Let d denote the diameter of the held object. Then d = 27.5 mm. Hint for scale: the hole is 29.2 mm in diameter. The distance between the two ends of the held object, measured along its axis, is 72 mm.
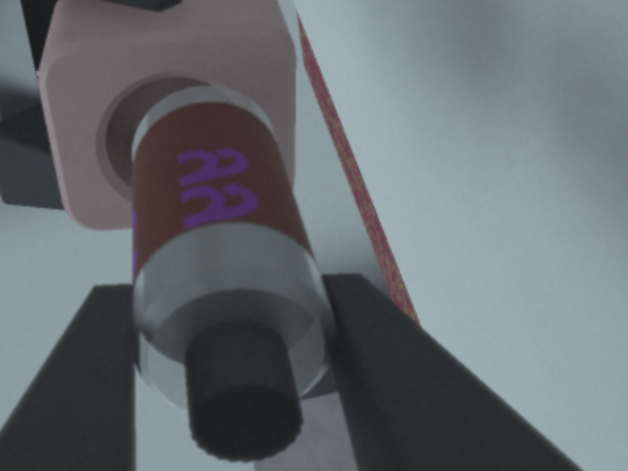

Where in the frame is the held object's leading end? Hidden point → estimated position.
(202, 148)
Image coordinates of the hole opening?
(175, 146)
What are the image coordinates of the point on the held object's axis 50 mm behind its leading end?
(227, 309)
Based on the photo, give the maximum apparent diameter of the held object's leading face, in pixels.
121 px
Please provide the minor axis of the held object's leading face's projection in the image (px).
107 px
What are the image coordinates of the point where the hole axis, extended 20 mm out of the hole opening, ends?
(178, 199)
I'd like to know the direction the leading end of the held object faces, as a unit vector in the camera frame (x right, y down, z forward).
[0.01, -0.60, 0.80]
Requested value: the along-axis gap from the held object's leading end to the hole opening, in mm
8.5 mm
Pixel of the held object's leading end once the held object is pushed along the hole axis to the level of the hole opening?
(200, 127)
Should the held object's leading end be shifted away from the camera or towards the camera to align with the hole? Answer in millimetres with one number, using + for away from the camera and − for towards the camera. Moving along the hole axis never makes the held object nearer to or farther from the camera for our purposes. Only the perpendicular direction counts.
3.9
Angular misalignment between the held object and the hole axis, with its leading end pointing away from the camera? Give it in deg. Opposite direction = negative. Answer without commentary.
2
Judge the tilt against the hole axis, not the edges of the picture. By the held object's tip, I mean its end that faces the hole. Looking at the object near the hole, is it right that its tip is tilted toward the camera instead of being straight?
No
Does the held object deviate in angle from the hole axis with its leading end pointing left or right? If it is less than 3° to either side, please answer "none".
none
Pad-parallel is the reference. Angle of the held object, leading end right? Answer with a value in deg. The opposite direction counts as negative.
0
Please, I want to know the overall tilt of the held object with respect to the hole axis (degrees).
2°
